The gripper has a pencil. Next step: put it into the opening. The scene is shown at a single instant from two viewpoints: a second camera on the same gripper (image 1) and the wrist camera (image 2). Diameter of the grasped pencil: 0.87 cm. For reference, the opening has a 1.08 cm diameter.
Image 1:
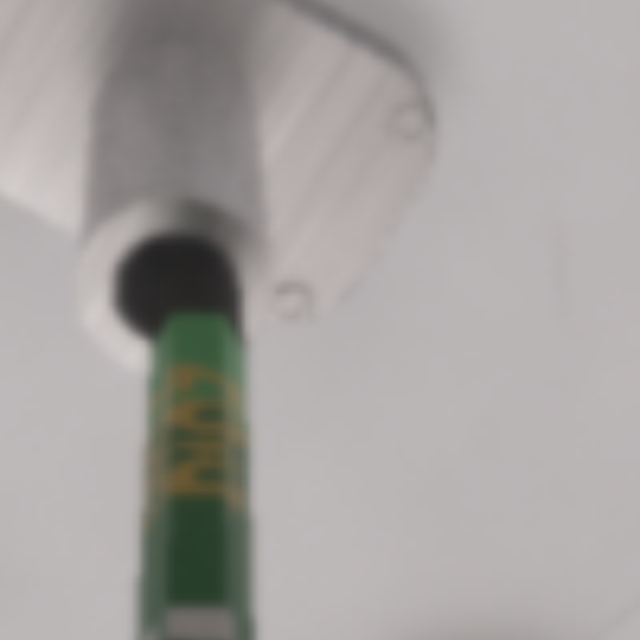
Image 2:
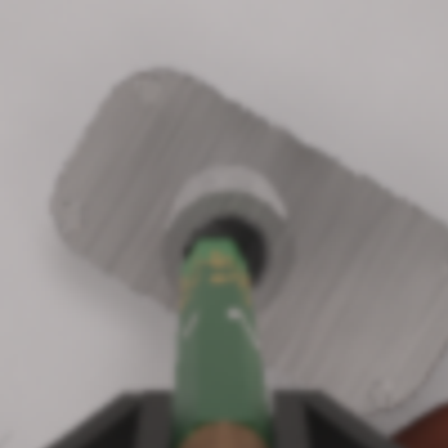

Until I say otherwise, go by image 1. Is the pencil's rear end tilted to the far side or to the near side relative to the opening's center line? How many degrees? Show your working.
If it were straight, the pencil would be seen about 25° from end-on
It's seen about 24° from end-on
Its rear end leans 25 - 24 = 1° to the near side, so its leading end points to the far side
=> near side, 1°
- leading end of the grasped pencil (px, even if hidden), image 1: [197, 294]
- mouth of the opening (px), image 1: [175, 289]
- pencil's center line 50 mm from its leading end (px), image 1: [196, 560]
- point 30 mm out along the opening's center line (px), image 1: [176, 440]
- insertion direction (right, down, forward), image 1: [0.08, -0.34, 0.94]
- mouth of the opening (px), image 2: [228, 255]
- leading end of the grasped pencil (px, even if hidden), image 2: [213, 252]
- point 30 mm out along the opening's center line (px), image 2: [229, 288]
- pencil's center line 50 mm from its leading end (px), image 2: [216, 320]
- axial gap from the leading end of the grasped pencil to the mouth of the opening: 0.2 mm
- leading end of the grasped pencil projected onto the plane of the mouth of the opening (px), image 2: [213, 252]
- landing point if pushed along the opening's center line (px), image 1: [197, 293]
